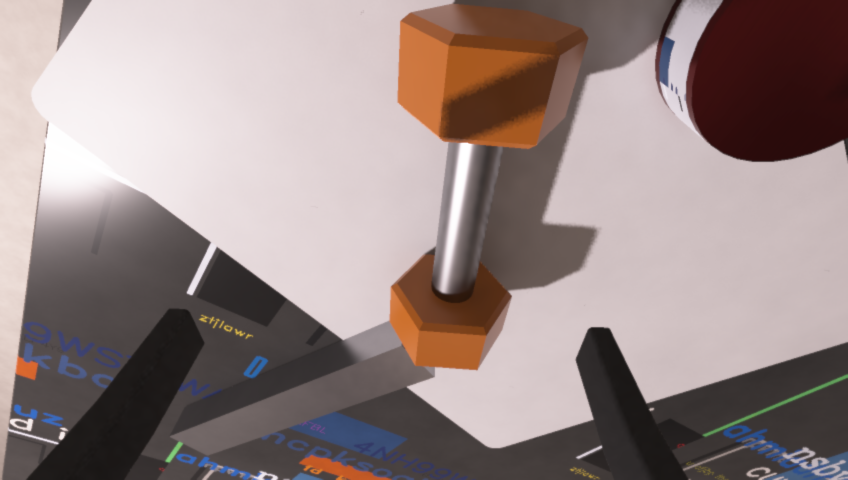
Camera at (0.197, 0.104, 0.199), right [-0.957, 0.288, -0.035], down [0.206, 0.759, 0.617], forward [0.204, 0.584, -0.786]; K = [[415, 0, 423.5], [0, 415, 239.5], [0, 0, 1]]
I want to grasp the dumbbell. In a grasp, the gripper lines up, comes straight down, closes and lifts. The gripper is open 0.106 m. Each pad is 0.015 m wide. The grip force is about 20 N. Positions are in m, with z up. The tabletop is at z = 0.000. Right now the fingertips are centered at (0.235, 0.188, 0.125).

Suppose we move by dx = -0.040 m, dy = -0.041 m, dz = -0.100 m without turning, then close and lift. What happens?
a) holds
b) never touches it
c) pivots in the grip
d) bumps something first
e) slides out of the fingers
c

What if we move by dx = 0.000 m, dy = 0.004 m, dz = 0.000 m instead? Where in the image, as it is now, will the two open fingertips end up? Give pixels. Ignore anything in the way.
(205, 336) and (582, 353)

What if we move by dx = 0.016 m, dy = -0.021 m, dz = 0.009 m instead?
(68, 314) and (513, 334)

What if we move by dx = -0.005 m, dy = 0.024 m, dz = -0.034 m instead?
(290, 295) and (576, 307)

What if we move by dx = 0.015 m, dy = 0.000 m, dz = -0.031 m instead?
(203, 264) and (513, 277)

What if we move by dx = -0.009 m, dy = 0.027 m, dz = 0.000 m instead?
(274, 378) and (616, 394)

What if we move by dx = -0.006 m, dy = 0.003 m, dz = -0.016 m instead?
(246, 289) and (589, 304)

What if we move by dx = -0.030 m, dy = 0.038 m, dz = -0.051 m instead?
(371, 277) and (630, 288)
